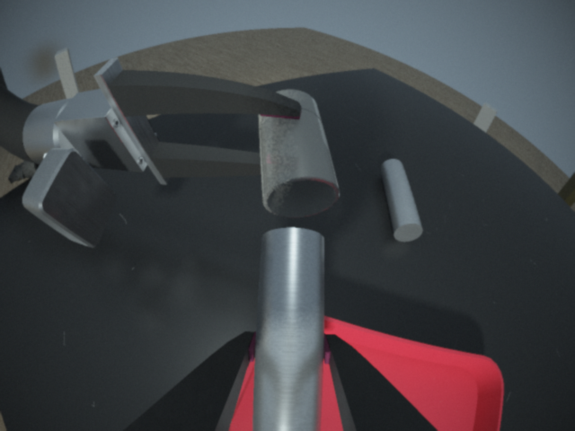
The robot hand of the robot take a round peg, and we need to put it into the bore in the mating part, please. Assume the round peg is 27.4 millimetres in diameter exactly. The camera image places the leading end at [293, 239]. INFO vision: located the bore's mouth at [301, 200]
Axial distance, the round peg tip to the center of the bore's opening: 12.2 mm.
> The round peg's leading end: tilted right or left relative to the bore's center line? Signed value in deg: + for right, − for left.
7.8

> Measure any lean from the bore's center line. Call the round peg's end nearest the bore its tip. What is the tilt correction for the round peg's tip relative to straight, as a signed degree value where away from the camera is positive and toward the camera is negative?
+1.8°

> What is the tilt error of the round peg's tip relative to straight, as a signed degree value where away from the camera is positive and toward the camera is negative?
-1.8°

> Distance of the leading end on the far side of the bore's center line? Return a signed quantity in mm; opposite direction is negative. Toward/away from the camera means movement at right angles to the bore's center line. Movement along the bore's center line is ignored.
12.1

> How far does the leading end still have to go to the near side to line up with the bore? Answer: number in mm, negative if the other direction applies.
12.1

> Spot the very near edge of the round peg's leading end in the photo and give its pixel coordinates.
[290, 227]

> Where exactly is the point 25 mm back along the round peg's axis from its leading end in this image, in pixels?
[291, 295]

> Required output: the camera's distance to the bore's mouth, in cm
11.0 cm

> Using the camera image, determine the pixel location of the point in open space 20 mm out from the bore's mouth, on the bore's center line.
[308, 244]

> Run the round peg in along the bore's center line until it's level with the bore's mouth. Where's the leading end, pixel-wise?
[290, 215]

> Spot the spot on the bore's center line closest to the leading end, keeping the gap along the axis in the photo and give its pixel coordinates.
[305, 226]
